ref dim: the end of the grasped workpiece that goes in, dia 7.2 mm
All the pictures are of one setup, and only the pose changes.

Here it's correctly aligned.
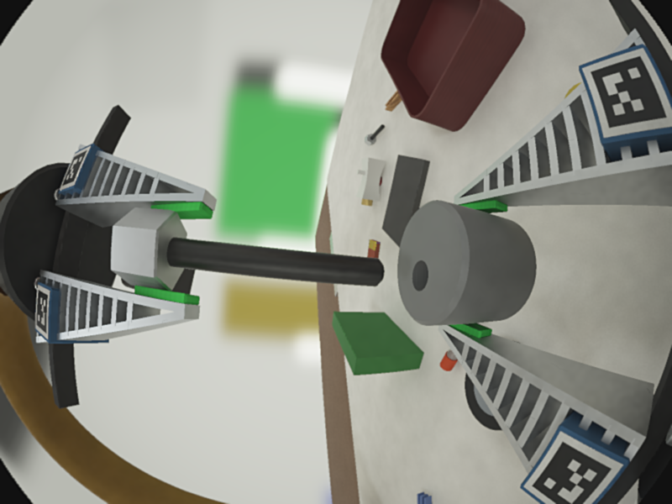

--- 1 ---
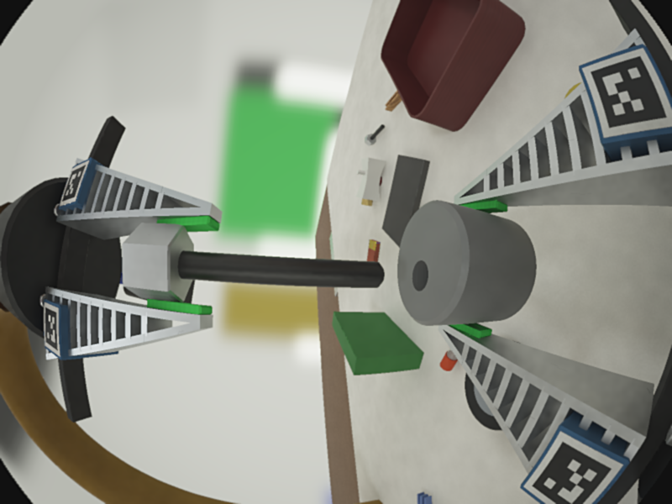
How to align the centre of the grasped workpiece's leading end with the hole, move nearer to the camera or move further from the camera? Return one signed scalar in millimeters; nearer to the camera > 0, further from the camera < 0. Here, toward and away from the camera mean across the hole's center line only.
4
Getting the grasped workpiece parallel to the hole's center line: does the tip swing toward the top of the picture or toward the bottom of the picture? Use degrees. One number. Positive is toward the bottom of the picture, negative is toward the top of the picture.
3
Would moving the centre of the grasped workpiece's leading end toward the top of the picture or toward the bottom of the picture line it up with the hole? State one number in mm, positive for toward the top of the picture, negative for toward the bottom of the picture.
1
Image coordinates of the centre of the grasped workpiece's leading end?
[380, 275]
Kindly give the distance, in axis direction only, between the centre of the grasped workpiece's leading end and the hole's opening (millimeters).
10 mm

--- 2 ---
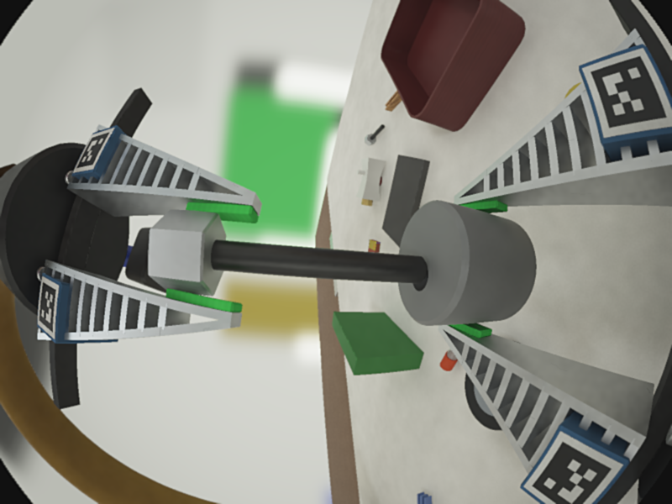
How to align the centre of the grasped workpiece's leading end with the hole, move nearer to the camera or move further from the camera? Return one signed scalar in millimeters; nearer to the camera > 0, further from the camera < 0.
-2
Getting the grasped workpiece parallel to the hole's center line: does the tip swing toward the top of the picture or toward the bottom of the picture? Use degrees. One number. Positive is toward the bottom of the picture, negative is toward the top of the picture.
1
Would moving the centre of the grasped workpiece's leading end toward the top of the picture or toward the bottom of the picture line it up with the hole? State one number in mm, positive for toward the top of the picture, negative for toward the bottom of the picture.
-2
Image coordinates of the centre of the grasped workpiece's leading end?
[423, 270]
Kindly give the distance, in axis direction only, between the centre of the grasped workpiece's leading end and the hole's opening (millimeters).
0 mm

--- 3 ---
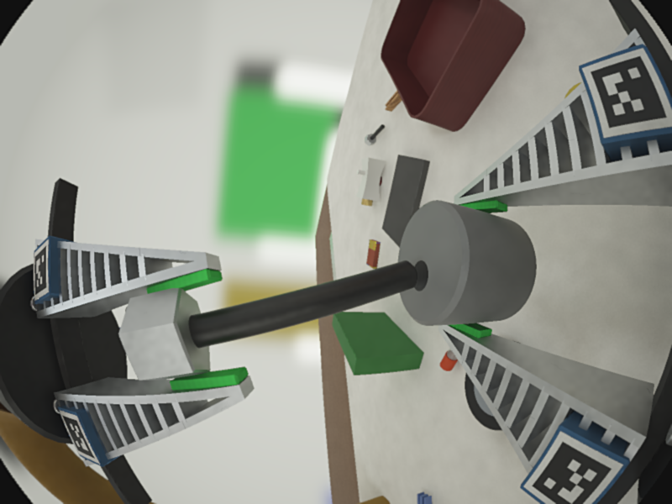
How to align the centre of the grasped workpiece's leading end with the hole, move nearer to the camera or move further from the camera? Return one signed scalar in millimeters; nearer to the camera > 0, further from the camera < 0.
-4
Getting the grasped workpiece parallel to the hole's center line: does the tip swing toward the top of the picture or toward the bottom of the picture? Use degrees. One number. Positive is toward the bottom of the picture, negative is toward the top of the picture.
19
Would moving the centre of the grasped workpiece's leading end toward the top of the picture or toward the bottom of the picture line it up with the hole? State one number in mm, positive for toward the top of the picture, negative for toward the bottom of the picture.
-1
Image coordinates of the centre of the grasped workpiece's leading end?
[411, 273]
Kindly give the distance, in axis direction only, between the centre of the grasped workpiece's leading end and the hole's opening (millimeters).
5 mm

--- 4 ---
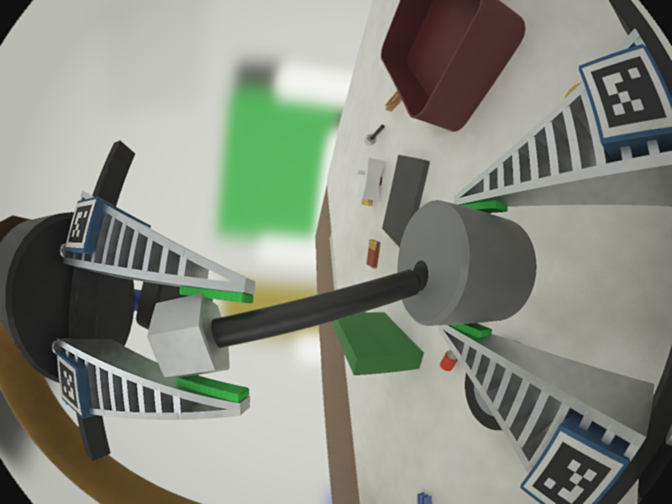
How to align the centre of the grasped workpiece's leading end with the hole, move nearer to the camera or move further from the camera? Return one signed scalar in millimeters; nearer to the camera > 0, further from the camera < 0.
0
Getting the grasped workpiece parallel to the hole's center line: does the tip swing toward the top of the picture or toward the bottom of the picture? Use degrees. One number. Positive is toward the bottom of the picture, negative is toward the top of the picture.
18
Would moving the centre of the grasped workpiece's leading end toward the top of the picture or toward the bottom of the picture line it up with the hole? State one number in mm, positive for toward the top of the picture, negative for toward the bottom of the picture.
1
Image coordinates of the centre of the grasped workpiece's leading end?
[415, 281]
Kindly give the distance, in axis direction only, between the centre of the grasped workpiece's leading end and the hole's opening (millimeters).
1 mm

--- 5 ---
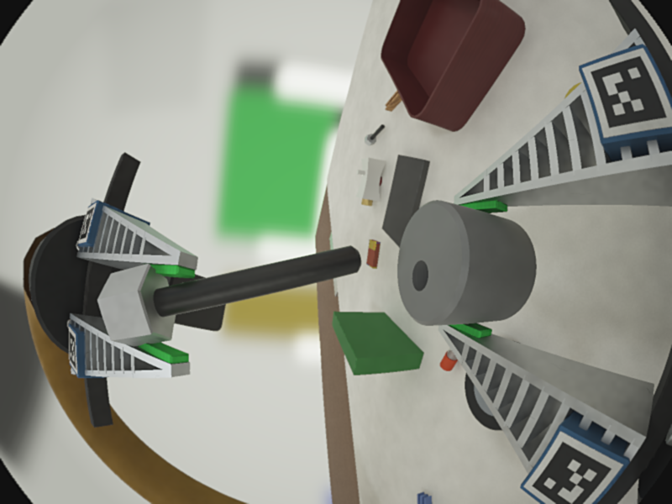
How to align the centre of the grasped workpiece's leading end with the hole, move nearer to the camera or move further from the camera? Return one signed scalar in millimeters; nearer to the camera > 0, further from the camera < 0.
3
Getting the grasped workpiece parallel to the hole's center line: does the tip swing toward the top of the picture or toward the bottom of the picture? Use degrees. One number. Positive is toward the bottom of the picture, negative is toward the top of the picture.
18
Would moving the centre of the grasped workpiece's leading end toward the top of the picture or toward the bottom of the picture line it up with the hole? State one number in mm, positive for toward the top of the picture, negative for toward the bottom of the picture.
-3
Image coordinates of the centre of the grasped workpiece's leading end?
[357, 258]
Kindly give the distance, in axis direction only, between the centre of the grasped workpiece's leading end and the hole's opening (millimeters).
17 mm

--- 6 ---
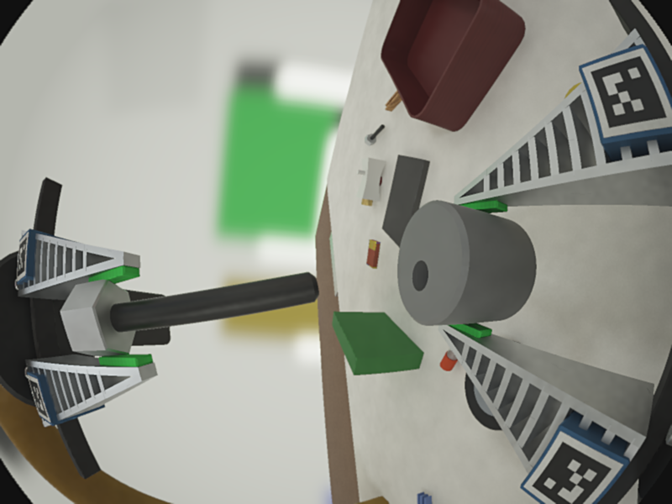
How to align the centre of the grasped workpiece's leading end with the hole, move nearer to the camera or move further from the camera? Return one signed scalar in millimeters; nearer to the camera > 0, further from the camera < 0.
-1
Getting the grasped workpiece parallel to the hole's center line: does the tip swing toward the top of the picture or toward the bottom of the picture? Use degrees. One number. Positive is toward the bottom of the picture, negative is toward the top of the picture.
16
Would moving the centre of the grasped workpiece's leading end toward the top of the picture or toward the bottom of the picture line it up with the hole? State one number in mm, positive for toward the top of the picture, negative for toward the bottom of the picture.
4
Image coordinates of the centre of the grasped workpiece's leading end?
[316, 285]
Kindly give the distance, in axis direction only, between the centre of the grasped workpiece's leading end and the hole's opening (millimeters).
28 mm

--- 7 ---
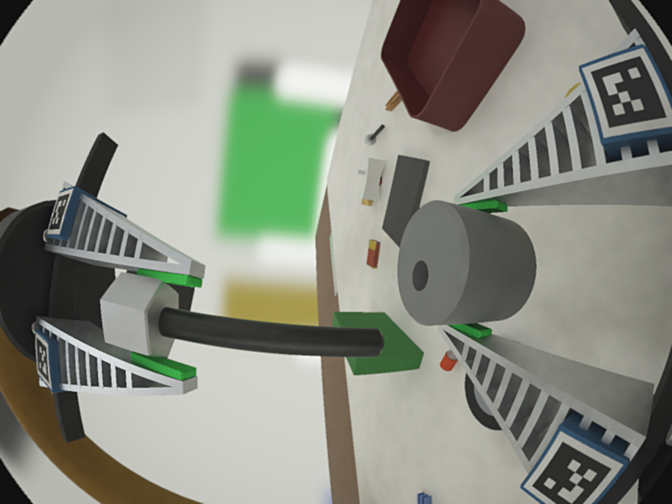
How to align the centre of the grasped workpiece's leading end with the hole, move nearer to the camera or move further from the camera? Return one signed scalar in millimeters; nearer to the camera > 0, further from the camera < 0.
-1
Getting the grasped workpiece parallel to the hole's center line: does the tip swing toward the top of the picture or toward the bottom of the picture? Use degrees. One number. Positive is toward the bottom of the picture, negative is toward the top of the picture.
-1
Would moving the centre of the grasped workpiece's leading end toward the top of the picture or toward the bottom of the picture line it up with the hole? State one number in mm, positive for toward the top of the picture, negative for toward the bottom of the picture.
17
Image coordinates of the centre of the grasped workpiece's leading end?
[380, 342]
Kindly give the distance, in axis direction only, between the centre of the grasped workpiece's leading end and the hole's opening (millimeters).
11 mm
